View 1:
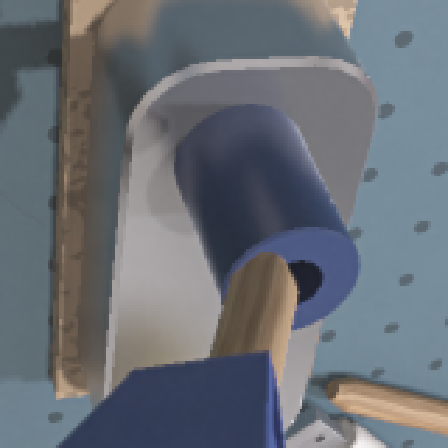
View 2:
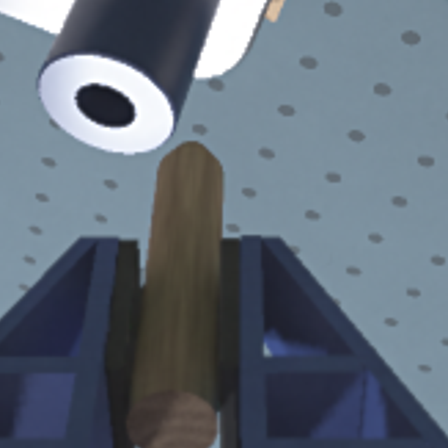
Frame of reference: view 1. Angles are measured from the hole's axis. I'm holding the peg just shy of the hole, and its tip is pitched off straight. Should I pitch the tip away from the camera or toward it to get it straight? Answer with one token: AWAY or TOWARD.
TOWARD

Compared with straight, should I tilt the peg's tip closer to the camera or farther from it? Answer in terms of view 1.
Closer to the camera.

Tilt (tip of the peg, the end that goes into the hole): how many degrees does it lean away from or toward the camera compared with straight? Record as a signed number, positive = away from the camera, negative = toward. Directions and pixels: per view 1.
18°

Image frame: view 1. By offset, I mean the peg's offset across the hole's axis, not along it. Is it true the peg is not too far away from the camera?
Yes

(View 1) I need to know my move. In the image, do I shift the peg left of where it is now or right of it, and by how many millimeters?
Right of it, 1.7 mm

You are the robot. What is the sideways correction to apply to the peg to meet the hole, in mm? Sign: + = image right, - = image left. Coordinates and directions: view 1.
+1.7 mm

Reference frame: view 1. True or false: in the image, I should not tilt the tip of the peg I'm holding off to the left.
False

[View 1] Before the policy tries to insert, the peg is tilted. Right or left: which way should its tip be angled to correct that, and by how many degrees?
Left, 20 degrees
